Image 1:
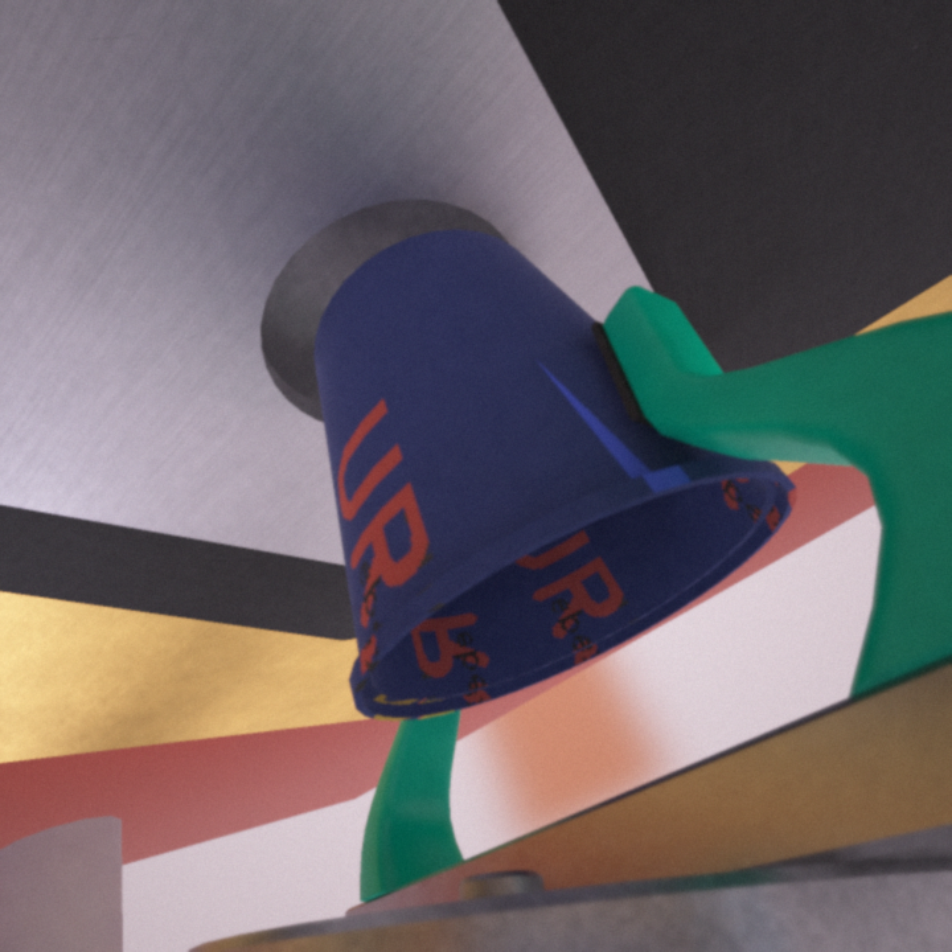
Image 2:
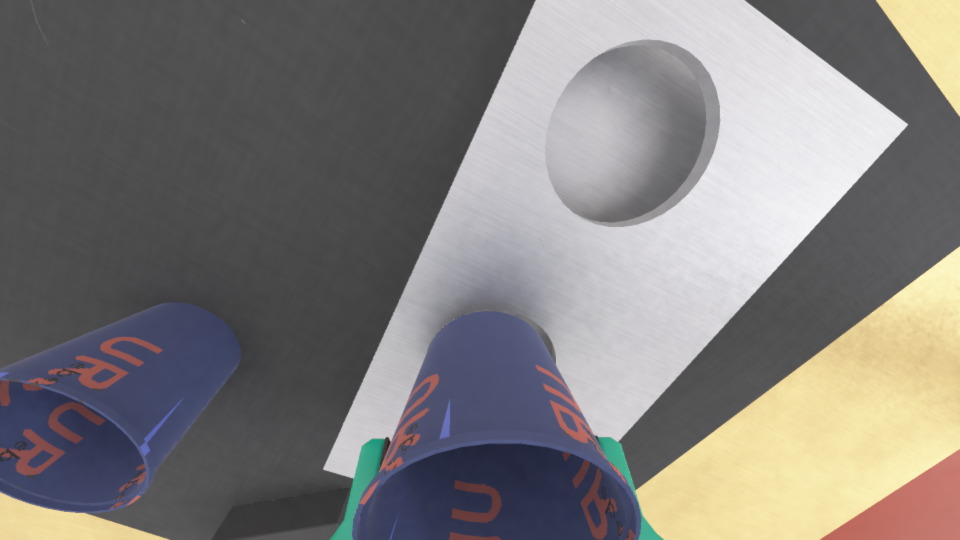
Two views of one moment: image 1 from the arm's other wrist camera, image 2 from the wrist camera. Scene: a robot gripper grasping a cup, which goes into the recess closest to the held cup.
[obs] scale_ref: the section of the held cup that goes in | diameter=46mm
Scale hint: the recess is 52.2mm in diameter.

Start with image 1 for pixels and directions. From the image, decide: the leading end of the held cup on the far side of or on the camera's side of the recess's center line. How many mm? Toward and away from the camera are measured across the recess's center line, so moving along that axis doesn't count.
1.9 mm to the far side
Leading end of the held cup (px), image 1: [435, 346]
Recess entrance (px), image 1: [403, 337]
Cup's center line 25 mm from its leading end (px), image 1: [485, 440]
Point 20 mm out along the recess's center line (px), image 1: [438, 408]
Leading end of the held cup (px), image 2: [486, 363]
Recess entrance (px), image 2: [490, 366]
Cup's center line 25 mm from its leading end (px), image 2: [490, 416]
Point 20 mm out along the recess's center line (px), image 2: [493, 405]
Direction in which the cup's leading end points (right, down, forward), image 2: [-0.02, -0.39, 0.92]
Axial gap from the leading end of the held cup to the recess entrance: 4.3 mm
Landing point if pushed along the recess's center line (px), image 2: [486, 356]
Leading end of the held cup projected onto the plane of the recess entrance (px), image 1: [428, 332]
